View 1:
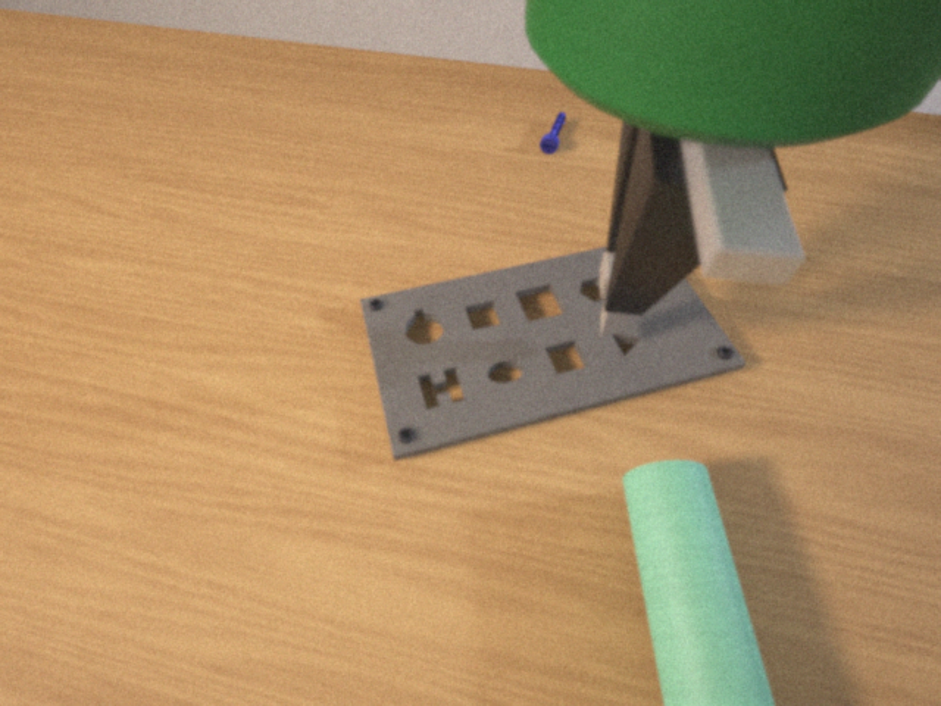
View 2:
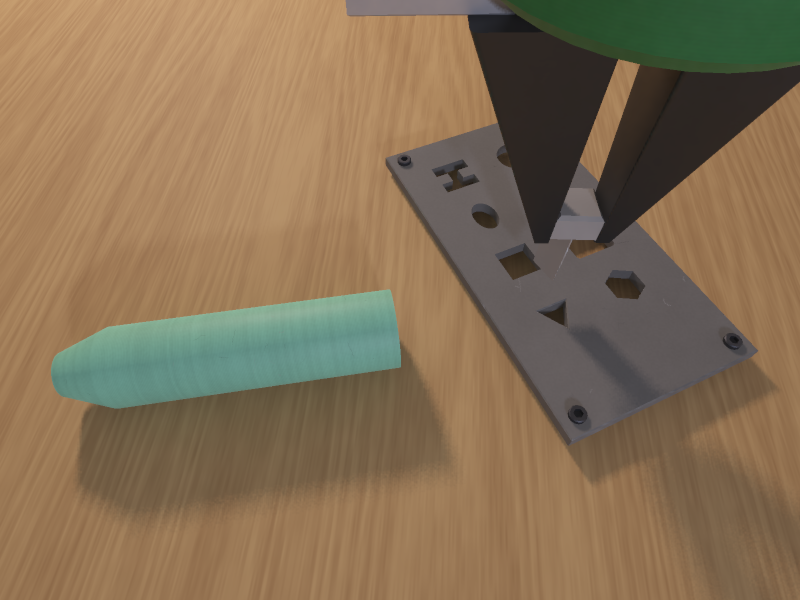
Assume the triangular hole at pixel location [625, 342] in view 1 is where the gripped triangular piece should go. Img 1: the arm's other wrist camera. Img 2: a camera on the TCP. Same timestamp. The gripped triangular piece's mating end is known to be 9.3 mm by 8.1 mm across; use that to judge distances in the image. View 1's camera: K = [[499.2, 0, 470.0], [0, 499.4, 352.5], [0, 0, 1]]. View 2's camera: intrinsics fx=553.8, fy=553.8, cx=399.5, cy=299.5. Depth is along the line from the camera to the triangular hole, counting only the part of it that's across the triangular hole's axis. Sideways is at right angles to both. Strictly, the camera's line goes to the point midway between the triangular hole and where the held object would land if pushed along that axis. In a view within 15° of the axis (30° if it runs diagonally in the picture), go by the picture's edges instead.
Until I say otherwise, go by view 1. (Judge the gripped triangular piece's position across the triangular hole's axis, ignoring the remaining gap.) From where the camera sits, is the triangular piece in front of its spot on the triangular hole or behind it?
in front
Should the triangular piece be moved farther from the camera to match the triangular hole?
Yes
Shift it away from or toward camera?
Away
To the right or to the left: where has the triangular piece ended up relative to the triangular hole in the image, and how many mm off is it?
To the left, 7.1 mm
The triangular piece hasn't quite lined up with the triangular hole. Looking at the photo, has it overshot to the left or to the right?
It has overshot to the left.
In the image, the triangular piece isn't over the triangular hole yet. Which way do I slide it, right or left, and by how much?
Right, 7.1 mm
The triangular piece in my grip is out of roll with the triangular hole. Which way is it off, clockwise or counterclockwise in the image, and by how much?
Clockwise, by 24°.
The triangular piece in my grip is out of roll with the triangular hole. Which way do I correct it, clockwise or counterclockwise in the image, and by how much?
Counterclockwise, by 24°.
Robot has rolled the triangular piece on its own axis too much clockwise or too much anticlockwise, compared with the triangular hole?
clockwise
